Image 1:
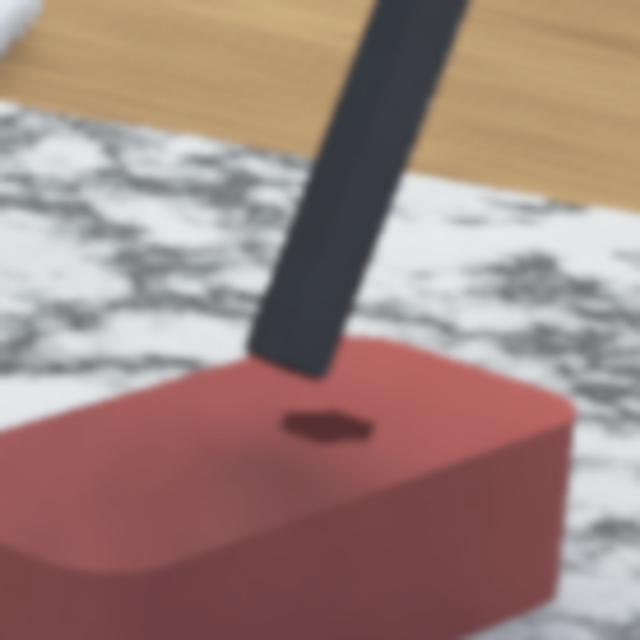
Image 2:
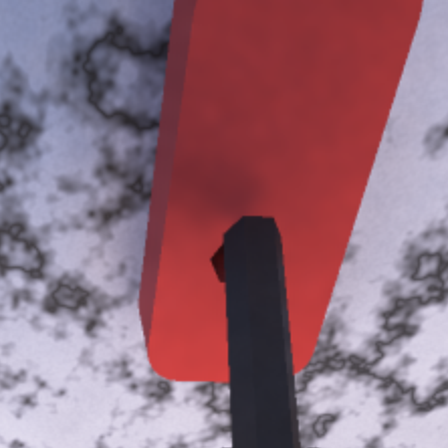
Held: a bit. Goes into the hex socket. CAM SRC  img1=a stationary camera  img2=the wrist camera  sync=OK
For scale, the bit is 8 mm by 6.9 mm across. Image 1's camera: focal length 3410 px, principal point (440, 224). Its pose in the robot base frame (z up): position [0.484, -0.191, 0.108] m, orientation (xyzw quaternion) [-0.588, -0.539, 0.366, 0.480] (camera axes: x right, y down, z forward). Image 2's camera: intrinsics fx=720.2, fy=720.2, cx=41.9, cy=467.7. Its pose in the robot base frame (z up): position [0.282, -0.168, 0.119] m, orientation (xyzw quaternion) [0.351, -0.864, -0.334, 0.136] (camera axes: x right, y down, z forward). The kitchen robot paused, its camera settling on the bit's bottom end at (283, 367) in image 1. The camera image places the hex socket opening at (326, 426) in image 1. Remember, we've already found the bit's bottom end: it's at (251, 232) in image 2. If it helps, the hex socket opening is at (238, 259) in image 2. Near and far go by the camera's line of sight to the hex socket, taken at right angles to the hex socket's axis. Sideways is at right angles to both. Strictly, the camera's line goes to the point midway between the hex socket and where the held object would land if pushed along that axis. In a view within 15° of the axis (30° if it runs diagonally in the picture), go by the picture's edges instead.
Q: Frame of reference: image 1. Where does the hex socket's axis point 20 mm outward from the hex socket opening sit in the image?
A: (346, 187)
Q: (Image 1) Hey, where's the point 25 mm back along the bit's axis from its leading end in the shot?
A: (397, 67)
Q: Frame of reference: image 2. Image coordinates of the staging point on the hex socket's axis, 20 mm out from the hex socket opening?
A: (269, 329)
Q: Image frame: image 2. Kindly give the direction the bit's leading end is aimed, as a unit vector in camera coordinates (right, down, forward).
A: [0.08, -0.89, 0.45]
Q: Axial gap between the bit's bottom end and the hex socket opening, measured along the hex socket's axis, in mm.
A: 7 mm
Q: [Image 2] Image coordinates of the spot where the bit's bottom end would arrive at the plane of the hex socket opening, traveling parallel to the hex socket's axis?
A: (241, 212)
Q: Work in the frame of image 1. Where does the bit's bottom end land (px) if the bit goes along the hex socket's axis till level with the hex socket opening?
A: (277, 448)
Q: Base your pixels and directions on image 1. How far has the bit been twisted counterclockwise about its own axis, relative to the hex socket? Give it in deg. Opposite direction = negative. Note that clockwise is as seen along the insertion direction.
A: 1
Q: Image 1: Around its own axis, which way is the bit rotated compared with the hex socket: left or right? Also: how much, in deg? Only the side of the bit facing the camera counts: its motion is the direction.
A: Right, 1°
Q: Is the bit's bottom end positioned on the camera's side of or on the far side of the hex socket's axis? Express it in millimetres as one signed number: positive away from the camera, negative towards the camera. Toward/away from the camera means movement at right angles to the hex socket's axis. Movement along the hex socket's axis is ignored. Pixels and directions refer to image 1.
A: -6
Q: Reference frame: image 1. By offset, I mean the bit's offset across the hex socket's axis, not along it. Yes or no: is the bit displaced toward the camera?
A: Yes
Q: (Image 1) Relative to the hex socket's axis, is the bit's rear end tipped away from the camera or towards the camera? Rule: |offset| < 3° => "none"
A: Away
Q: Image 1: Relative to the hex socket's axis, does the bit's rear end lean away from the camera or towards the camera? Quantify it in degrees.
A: Away, 14°
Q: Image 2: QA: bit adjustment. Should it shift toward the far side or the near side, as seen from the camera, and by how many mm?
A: Far side, 7 mm
